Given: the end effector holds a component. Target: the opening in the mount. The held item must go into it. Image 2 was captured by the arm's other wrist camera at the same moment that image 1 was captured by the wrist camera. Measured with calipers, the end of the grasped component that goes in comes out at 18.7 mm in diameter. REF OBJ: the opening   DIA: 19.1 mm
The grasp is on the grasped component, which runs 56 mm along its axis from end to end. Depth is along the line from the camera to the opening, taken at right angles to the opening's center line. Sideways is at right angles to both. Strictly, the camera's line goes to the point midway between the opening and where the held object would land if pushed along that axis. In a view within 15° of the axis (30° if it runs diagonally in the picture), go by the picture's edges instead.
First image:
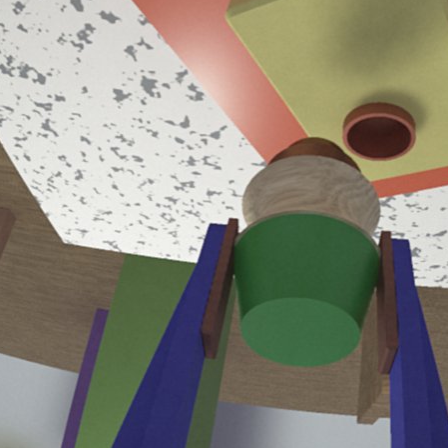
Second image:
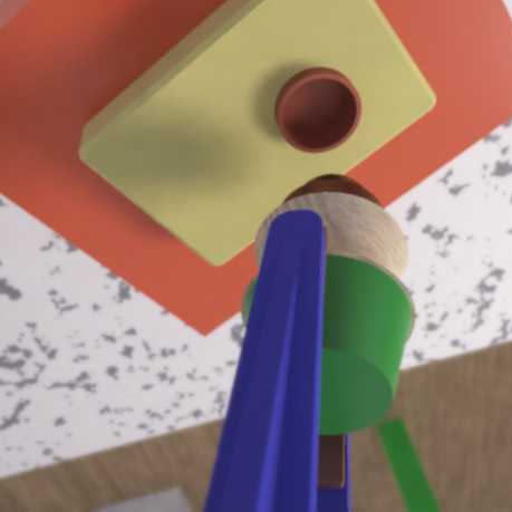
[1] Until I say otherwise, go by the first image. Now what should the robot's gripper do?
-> Tilt the component's rear end 2° to the left and 16° away from the viewer, pivoting on its tip. Move the component 18 mm to the right and 3 mm away from the viewer. Then push it straight in.
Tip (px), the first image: (314, 164)
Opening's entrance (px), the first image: (379, 138)
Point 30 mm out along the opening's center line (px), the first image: (377, 227)
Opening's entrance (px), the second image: (320, 114)
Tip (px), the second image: (332, 203)
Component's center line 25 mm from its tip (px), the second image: (329, 271)
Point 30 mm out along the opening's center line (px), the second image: (354, 176)
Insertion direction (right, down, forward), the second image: [-0.19, -0.56, 0.81]
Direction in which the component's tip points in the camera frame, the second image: [0.10, -0.59, 0.80]
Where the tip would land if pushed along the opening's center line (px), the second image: (320, 176)
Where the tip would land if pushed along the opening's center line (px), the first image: (318, 127)
